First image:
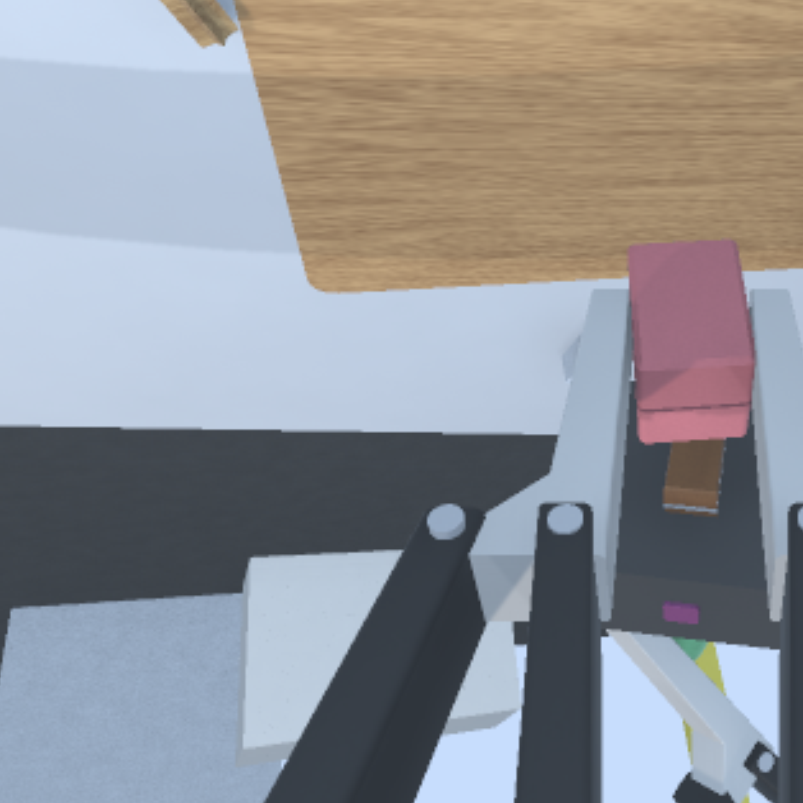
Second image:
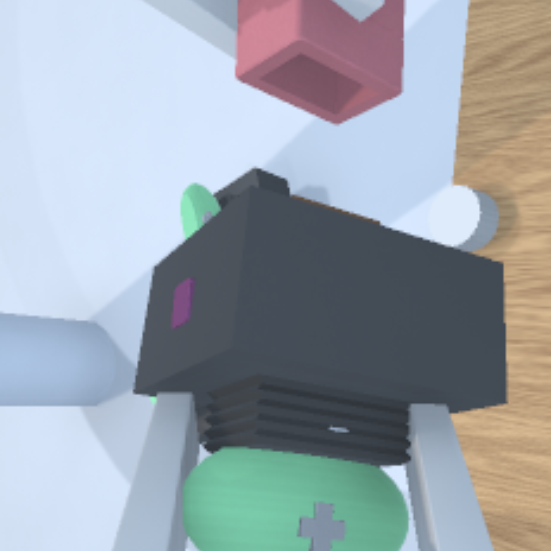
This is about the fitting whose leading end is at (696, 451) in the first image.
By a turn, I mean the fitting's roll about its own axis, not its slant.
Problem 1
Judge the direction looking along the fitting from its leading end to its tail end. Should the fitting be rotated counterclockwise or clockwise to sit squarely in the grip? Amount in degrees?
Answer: clockwise, 29°
